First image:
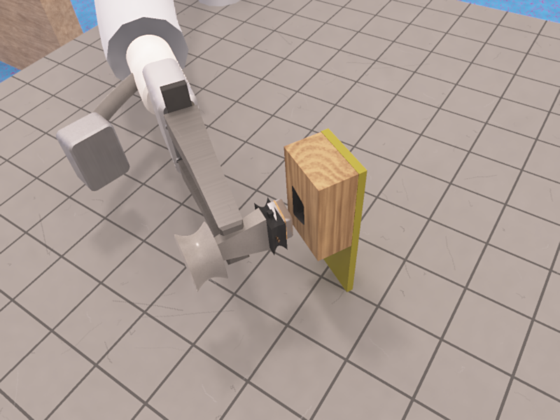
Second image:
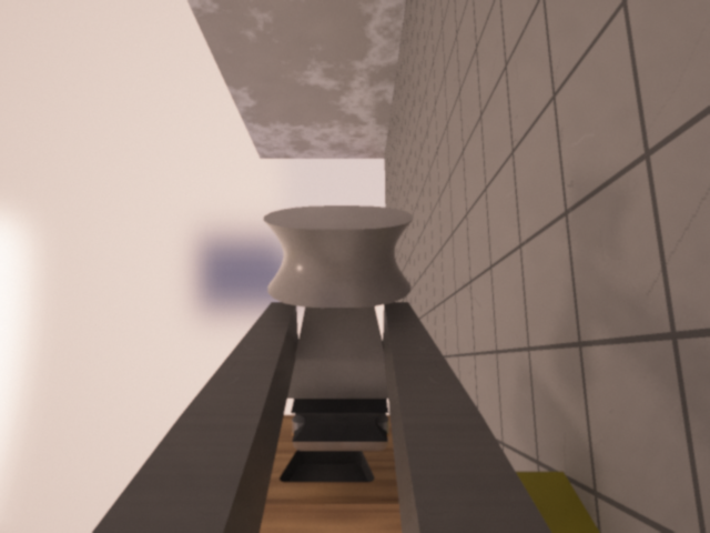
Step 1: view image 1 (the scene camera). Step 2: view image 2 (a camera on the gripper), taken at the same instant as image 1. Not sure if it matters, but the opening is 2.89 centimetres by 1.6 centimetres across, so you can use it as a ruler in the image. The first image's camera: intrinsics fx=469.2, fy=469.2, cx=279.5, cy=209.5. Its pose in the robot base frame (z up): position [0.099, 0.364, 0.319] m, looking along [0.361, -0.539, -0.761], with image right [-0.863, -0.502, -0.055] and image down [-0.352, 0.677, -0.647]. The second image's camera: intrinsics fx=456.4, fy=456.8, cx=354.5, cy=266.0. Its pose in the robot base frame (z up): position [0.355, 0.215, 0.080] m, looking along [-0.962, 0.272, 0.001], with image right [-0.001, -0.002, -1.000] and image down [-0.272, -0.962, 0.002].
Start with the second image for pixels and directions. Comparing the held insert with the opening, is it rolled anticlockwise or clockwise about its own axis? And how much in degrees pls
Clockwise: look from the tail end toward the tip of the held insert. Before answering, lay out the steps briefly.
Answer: Across its tip, its midline runs from [298, 434] to [384, 434]
Matched to the opening, that would run from [298, 434] to [384, 434]
So it's rolled about 0°
Answer: 0°
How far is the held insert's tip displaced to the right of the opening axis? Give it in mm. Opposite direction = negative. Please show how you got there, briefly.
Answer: Tip at [341, 434], opening at [328, 463]
Gap along the axis ≈ 9.3 mm
Pushed straight in, it lands at [341, 459]
Its miss has a component of 13.8 px to the right
Scale that way ≈ 3.15 px/mm
Offset = 13.8 / 3.15 = 4.4 mm
Answer: +4.4
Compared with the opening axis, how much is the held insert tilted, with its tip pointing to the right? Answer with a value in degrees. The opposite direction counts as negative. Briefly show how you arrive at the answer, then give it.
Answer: Tip at [341, 434]
50 mm back along its center line: [339, 284]
If it were straight, that would be at [339, 284]
The difference has a component of 0.2 px to the right
At about 3.55 px/mm, that's 0.2 / 3.55 = 0.1 mm
Its tail end leans asin(0.1 / 50) = 0° that way
Answer: 0
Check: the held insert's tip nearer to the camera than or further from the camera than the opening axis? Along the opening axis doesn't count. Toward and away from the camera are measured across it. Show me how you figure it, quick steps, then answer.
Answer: The second image: tip at [341, 434], opening at [328, 463]
The first image: tip at [287, 219], opening at [298, 207]
Let g be the gap along the axis, d the offset away from the second image's camera, and s the offset to the right in the second image
s ≈ 4.4 mm
In the second image it looks 8.2 mm out along the axis: 0.76 g + 0.65 d - 0.01 s = 8.2
In the first image it looks 9.5 mm out along the axis: 0.96 g - 0.19 d + 0.22 s = 9.5
Solving: g = 9.3 mm, d = 1.9 mm
Answer: further
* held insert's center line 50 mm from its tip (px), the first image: [215, 250]
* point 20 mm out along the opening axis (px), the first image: [270, 219]
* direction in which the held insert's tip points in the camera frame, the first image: [0.89, -0.38, 0.26]
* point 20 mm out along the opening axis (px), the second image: [326, 408]
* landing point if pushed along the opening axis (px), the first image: [299, 214]
